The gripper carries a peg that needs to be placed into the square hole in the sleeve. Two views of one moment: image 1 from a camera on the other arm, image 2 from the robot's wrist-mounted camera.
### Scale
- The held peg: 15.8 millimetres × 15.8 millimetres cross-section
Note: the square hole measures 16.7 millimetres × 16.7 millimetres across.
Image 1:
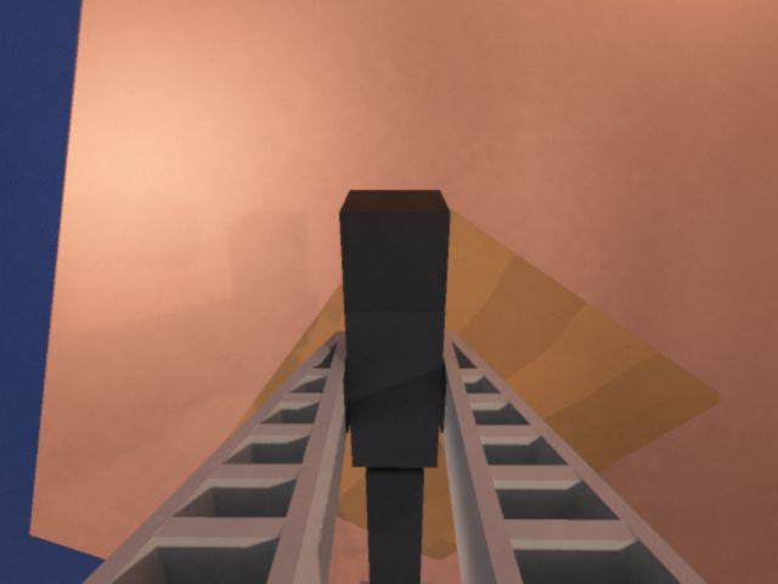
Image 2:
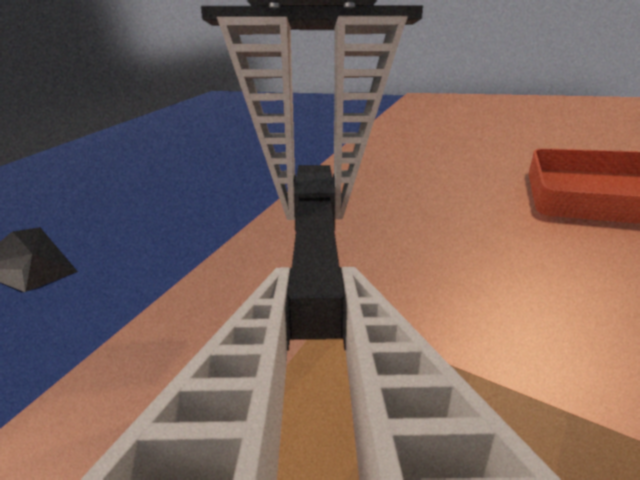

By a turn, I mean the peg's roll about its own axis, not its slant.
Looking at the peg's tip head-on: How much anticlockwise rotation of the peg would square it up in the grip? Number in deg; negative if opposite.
0
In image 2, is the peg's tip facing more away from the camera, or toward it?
away
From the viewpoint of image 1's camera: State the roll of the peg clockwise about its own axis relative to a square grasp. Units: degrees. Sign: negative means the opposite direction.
0
